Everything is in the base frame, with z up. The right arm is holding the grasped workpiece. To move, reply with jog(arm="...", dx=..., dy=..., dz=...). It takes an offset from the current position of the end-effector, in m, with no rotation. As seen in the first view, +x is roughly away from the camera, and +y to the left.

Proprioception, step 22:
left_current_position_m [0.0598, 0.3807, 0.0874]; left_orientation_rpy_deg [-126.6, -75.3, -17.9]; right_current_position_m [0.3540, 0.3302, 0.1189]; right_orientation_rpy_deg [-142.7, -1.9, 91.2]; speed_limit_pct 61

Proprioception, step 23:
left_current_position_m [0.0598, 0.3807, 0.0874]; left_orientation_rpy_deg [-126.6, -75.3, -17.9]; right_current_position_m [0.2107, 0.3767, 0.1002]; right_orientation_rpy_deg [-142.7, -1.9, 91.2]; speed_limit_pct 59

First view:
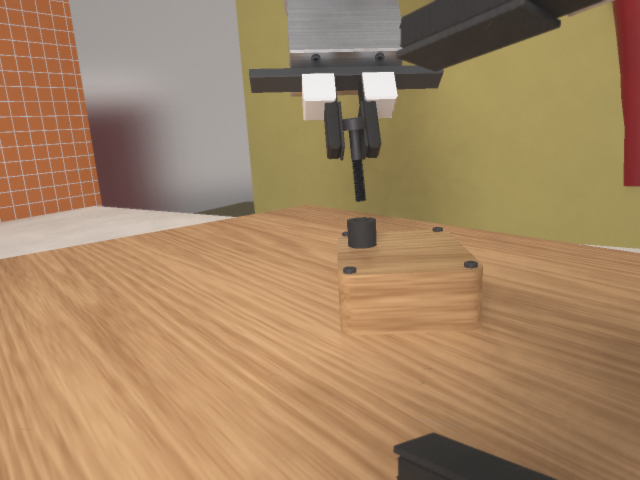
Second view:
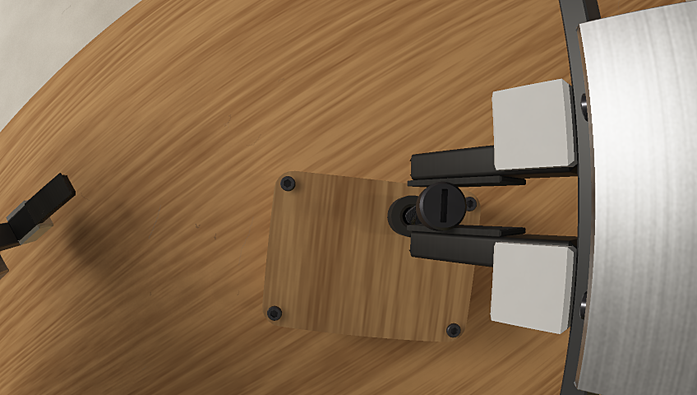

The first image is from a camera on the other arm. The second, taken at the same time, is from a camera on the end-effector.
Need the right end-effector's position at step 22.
[0.3540, 0.3302, 0.1189]
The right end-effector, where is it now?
[0.2107, 0.3767, 0.1002]
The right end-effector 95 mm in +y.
jog(arm="right", dx=0.0000, dy=0.0950, dz=0.0000)
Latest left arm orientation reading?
[-126.6, -75.3, -17.9]
